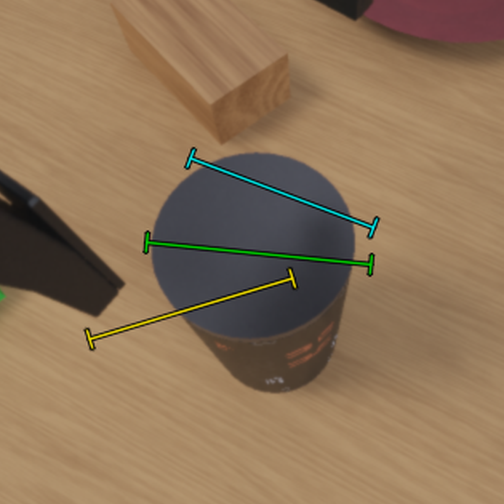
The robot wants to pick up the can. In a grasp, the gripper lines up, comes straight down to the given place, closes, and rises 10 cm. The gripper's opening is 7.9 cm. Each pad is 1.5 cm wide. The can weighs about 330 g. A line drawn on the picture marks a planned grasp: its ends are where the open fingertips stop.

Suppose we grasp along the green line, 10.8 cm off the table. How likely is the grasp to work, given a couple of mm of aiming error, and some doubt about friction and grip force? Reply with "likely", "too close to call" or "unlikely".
likely
